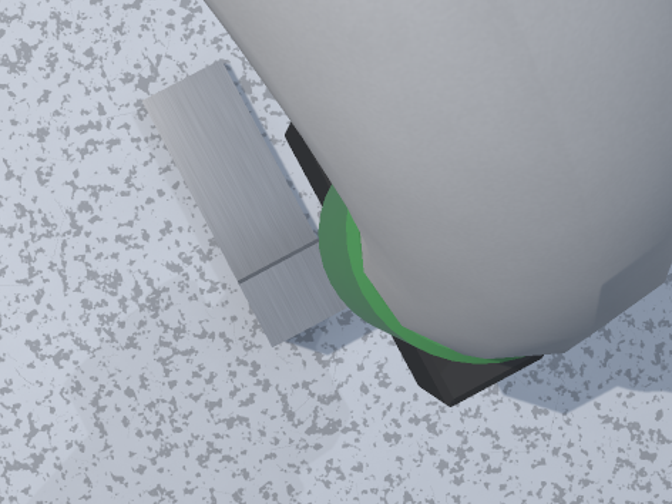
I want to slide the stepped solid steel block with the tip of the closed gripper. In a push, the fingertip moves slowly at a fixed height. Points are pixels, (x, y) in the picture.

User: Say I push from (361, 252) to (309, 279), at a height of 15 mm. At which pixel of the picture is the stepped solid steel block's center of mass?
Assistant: (271, 247)

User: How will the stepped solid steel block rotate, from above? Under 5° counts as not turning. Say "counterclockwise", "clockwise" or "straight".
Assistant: clockwise
